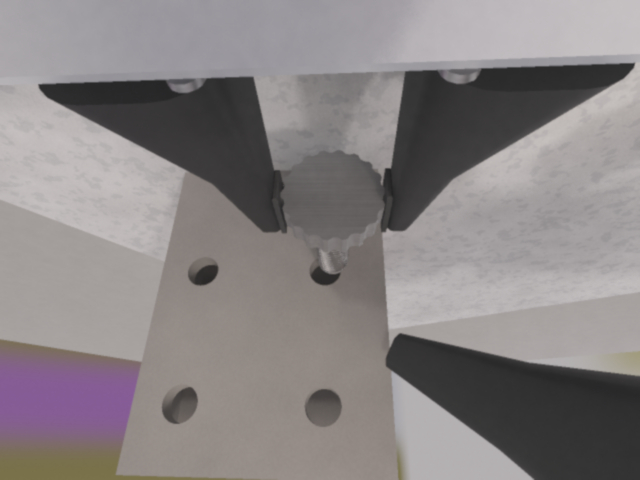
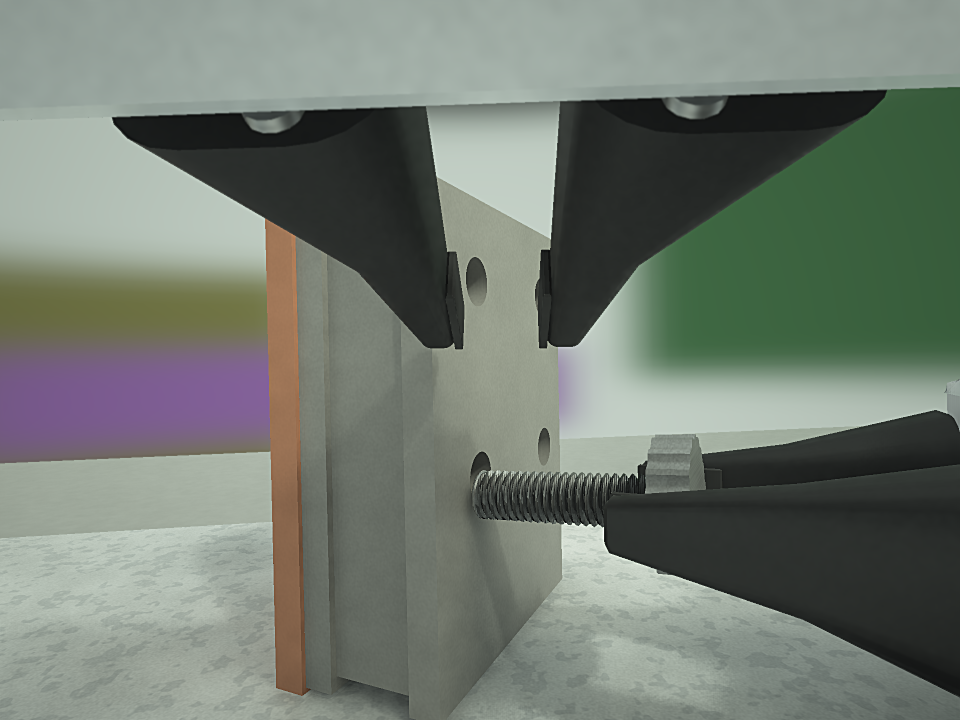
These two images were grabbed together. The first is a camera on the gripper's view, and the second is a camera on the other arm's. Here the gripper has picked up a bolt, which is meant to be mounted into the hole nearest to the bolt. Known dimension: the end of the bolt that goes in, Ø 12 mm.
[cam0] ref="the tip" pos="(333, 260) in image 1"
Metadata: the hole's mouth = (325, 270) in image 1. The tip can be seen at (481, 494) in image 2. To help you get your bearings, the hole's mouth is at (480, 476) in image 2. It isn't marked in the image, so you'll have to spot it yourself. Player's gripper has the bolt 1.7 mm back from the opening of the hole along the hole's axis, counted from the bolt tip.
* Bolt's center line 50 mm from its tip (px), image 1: (332, 193)
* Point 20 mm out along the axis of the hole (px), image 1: (322, 248)
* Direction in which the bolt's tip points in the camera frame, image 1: [0.03, 0.42, 0.91]
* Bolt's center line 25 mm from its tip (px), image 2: (580, 498)
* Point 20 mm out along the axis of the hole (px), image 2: (557, 482)
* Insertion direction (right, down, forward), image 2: [-0.90, 0.01, 0.43]
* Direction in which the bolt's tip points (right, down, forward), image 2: [-0.89, 0.06, 0.45]
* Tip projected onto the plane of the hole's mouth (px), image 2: (475, 493)
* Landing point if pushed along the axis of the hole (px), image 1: (333, 262)

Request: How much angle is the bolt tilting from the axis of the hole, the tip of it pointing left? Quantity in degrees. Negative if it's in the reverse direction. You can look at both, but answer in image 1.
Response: 1

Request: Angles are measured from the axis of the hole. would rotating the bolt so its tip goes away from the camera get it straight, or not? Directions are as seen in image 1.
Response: no

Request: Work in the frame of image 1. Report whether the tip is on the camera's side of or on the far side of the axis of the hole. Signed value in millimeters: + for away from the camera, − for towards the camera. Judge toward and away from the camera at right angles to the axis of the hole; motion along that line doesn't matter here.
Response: 3

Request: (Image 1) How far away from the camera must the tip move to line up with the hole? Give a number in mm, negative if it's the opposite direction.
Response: -3

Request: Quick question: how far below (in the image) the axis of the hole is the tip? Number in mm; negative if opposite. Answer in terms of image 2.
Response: 4

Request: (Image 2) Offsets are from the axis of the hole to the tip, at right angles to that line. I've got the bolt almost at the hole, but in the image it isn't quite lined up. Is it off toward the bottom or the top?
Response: bottom
